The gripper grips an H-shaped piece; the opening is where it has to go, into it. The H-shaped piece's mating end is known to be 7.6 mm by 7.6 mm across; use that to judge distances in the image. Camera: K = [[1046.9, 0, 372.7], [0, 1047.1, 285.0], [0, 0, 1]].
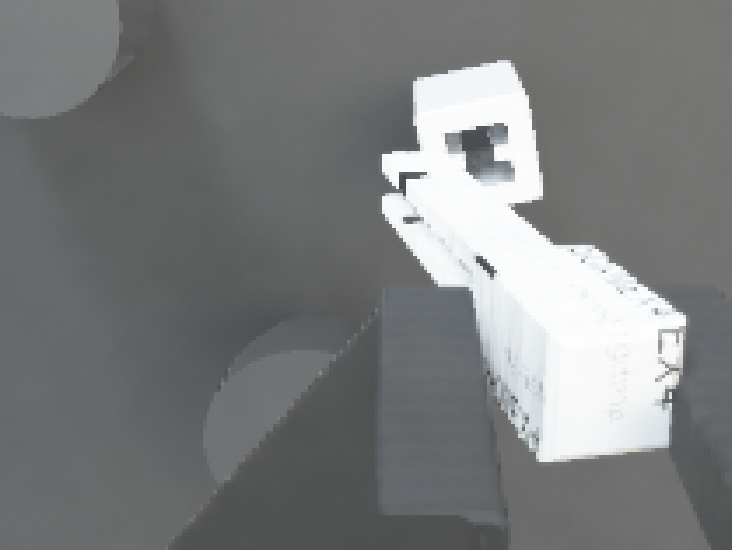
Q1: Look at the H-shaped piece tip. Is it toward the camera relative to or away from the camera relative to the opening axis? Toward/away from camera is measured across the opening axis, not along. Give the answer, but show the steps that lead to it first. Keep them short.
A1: Tip at [411, 181], opening at [480, 157]
Gap along the axis ≈ 12.2 mm
Pushed straight in, it lands at [410, 154]
Its miss has a component of 13.8 px toward the camera
Scale that way ≈ 7.05 px/mm
Offset = 13.8 / 7.05 = 2.0 mm
Final answer: Toward
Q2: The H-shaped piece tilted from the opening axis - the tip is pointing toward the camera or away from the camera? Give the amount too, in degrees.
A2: Away, 1°
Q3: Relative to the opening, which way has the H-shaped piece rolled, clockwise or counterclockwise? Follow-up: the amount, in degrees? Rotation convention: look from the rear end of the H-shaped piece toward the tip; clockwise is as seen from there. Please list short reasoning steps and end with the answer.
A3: Across its tip, its midline runs from [382, 183] to [440, 179]
Matched to the opening, that would run from [382, 189] to [439, 173]
So it's rolled about 12° clockwise
Final answer: Clockwise, 12°
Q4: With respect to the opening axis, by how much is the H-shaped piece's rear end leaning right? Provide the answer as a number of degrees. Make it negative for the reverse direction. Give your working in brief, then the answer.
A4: Tip at [411, 181]
50 mm back along its center line: [559, 335]
If it were straight, that would be at [417, 367]
The difference has a component of 144.7 px right
At about 12.2 px/mm, that's 144.7 / 12.2 = 11.9 mm
Its rear end leans asin(11.9 / 50) = 14° that way, so its tip points left
Final answer: 14
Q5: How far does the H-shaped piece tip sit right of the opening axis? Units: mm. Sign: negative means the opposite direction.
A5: -9.3
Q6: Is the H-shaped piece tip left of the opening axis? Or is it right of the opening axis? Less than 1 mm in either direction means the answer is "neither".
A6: Left
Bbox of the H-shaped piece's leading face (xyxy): [382, 150, 440, 211]
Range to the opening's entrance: 14.5 cm
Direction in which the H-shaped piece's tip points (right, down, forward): [-0.21, -0.34, 0.91]
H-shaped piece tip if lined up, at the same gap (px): [486, 185]
